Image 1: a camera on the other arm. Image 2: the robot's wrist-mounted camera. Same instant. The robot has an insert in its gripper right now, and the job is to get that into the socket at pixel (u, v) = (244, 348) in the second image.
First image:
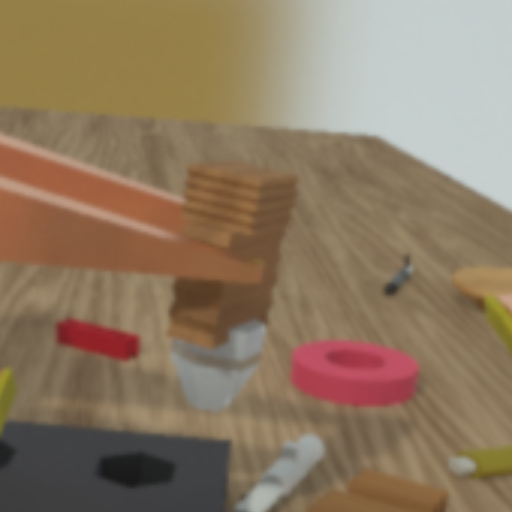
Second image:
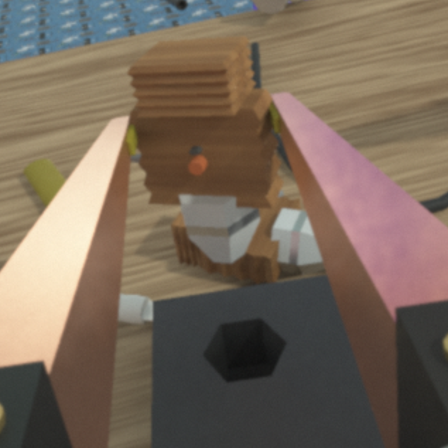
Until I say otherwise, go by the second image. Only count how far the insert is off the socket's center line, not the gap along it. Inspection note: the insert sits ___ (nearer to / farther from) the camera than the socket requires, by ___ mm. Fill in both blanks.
Farther from, 18.1 mm
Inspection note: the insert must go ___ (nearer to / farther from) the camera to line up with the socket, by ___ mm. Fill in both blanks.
Nearer to, 18.1 mm
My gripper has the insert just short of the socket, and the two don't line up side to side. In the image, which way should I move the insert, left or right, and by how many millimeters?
Right, 0.8 mm
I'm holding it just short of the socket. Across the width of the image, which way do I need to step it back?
To the right.
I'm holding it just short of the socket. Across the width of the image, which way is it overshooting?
To the left.
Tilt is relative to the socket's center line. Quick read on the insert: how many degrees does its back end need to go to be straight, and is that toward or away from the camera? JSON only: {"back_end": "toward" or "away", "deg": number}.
{"back_end": "toward", "deg": 4.8}
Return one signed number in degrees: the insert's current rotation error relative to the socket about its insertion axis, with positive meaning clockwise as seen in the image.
22.0
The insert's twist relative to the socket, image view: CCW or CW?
CW
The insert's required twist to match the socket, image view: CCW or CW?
CCW
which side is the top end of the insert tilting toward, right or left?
left
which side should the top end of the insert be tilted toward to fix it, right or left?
right
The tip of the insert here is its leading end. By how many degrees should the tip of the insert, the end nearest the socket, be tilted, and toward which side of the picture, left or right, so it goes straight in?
1.6° to the left
